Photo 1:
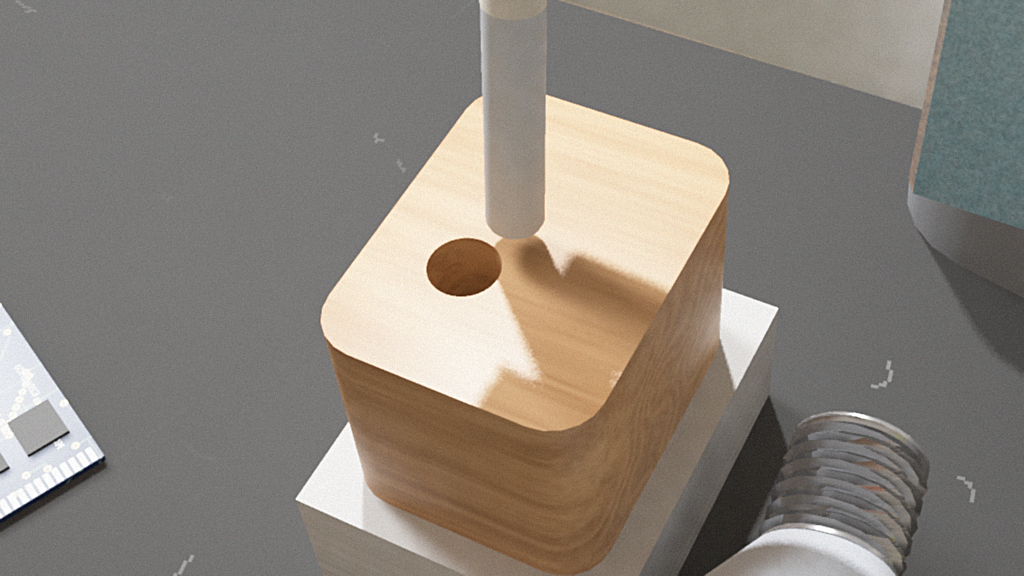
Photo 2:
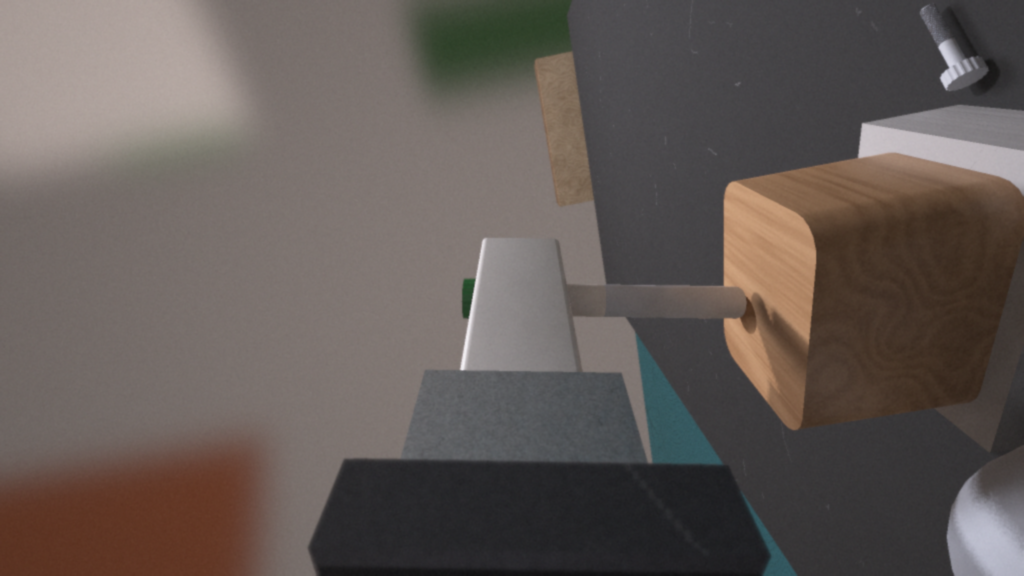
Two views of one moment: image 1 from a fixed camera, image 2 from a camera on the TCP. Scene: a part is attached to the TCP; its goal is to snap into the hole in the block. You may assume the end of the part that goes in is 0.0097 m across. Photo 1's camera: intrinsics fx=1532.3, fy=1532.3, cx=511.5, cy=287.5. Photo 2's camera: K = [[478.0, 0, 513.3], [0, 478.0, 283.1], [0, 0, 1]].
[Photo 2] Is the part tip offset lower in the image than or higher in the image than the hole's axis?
Higher
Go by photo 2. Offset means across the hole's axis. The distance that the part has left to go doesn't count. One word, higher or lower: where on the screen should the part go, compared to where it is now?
lower
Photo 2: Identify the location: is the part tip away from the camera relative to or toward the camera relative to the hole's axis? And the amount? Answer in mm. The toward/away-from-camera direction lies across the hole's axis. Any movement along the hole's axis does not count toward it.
9 mm toward
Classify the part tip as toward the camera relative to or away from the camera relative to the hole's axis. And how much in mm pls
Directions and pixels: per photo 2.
9 mm toward
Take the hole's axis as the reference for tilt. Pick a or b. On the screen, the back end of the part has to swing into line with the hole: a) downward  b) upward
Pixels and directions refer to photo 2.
a
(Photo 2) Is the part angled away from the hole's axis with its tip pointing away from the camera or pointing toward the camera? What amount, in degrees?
4° away
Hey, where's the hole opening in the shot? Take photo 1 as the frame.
[464, 266]
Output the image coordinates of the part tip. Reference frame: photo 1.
[515, 222]
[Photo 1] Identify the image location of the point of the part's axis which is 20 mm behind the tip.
[514, 121]
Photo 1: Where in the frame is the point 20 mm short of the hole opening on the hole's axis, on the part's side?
[451, 185]
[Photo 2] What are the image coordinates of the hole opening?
[747, 314]
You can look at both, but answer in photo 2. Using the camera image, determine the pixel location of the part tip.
[739, 302]
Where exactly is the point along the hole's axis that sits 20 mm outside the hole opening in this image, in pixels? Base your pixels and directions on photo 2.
[683, 325]
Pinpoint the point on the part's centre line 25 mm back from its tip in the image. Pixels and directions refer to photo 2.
[656, 301]
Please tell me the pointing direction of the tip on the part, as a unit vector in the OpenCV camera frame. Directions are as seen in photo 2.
[1.00, 0.01, -0.01]
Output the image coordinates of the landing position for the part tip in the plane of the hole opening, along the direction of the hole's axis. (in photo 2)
[756, 299]
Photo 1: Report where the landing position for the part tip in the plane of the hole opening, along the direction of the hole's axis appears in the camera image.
[517, 242]
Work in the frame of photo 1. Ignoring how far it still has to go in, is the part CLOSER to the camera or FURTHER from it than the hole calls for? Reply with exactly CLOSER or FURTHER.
FURTHER
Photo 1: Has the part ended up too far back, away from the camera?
Yes
